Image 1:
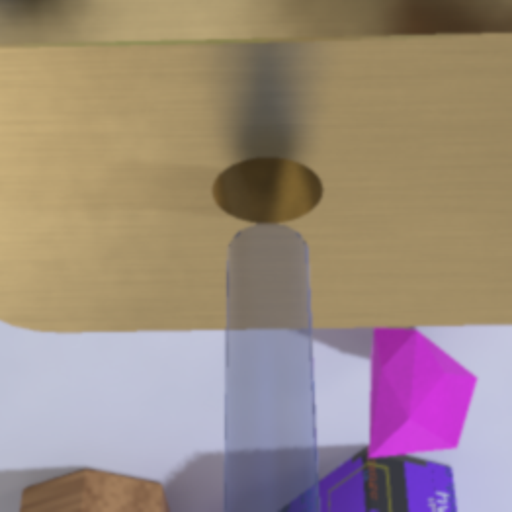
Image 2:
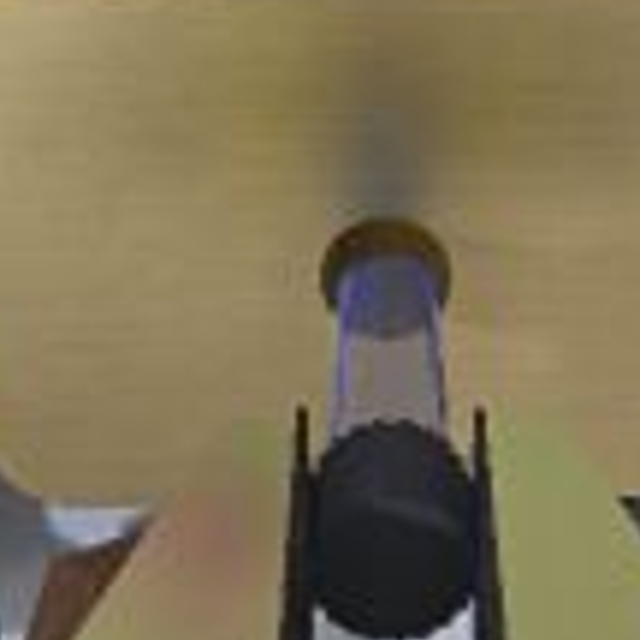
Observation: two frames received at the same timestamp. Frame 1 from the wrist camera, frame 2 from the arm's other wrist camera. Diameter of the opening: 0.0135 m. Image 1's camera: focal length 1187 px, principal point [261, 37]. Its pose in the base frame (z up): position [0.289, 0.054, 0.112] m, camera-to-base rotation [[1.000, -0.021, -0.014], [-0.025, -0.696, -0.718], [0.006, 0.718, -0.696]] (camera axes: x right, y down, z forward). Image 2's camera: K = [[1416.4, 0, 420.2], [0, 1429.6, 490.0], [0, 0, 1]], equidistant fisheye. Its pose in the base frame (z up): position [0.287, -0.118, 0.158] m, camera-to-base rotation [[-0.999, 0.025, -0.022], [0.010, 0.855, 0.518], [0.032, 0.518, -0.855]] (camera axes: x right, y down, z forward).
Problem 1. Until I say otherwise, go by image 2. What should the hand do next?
It's lined up and straight, so guide it straight in.

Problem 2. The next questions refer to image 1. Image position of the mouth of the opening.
[267, 191]

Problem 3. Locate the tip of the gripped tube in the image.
[267, 244]

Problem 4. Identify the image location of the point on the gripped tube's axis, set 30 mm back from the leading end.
[271, 494]

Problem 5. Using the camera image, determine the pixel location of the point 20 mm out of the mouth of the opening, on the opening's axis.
[269, 338]

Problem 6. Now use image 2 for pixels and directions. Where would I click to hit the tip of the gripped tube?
[386, 295]

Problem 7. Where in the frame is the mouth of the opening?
[385, 279]

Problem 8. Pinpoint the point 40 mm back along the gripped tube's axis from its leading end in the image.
[391, 519]

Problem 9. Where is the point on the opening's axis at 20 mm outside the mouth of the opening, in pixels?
[387, 367]

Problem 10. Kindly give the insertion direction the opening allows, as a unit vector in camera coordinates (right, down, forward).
[-0.03, -0.52, 0.85]

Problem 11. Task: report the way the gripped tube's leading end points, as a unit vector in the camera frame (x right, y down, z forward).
[-0.03, -0.52, 0.85]

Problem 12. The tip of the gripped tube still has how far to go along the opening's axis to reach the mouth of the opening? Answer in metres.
0.0069 m

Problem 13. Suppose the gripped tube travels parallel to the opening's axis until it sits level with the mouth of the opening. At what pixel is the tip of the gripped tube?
[386, 268]

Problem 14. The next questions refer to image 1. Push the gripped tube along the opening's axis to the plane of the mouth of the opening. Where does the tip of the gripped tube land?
[267, 197]
